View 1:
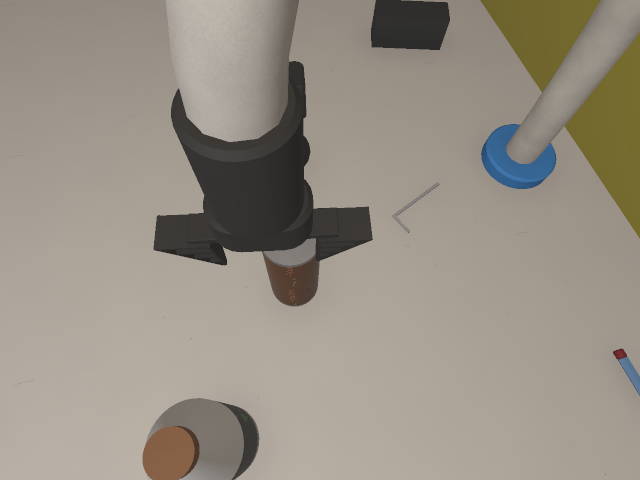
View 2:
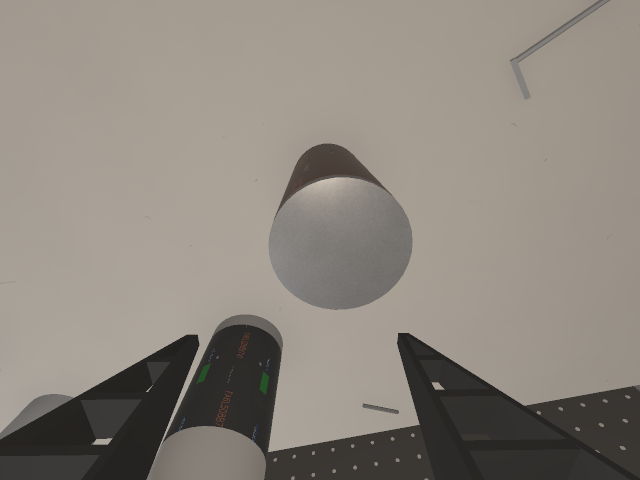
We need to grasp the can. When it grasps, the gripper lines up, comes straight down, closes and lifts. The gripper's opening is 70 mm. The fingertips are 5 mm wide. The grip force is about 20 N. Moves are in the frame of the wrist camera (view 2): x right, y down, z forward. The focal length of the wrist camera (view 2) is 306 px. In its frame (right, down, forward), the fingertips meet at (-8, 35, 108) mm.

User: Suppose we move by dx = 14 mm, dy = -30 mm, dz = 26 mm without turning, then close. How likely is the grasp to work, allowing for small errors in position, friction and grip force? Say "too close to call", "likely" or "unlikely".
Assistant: likely
